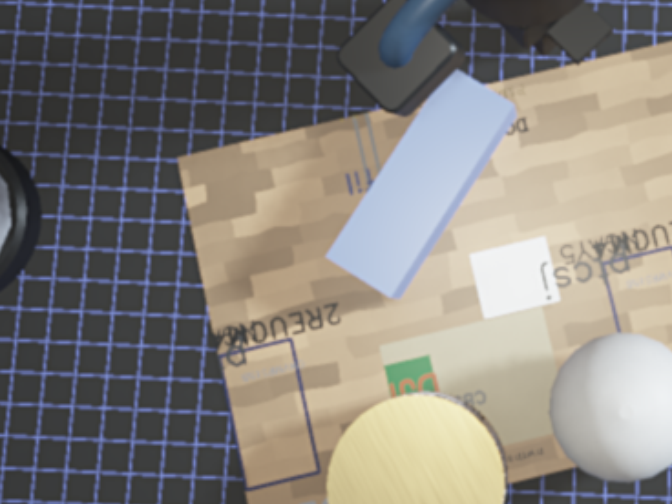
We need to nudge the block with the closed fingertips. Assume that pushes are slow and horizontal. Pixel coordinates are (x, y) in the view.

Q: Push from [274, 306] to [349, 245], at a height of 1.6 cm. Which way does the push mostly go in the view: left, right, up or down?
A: right

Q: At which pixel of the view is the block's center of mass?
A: [424, 184]

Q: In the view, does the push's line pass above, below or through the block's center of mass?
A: Through it

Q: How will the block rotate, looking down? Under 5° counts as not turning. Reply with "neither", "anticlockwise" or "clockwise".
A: neither
